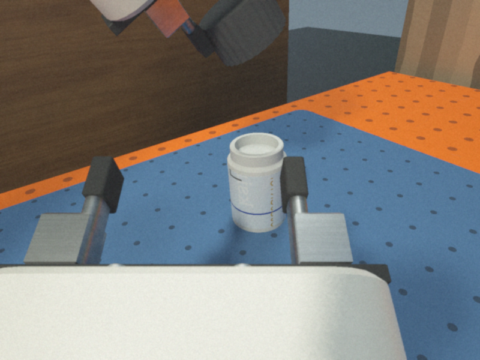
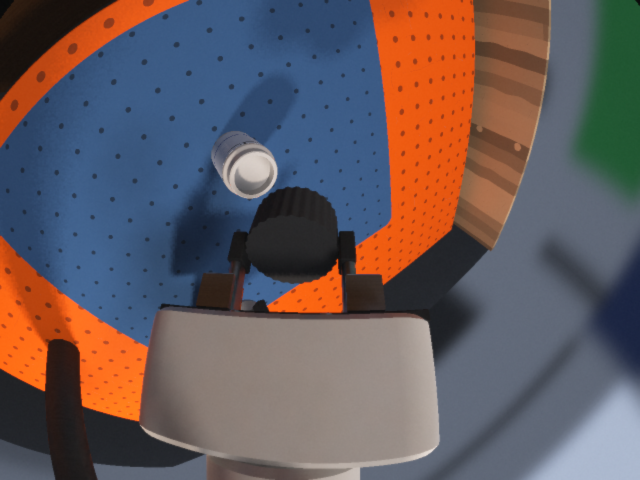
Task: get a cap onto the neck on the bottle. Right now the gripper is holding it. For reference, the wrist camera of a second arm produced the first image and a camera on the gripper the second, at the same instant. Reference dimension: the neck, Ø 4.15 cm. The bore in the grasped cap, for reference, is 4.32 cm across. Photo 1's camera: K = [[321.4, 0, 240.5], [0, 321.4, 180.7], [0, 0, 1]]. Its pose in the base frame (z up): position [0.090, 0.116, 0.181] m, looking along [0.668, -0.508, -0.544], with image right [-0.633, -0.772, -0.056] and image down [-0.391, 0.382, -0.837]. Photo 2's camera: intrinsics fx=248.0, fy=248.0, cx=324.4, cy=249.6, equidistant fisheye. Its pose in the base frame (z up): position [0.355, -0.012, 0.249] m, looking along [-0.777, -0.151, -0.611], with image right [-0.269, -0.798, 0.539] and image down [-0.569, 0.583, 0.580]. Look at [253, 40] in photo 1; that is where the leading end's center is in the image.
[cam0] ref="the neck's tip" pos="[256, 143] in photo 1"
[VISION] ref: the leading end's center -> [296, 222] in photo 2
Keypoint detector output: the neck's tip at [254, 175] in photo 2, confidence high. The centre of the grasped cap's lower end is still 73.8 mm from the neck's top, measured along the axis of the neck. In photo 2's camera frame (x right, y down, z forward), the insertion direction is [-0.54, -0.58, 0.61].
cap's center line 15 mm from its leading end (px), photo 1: [240, 19]
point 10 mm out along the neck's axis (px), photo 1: [256, 131]
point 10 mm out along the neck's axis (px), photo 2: [258, 180]
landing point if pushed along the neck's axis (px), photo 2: [254, 176]
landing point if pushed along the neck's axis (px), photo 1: [256, 144]
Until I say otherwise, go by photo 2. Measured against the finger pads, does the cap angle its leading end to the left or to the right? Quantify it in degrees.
0°
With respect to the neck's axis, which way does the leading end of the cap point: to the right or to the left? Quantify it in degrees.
33° right
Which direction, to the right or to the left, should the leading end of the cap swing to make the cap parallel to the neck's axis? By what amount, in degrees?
33° left
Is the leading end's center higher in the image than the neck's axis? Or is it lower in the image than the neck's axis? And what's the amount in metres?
0.0006 m lower
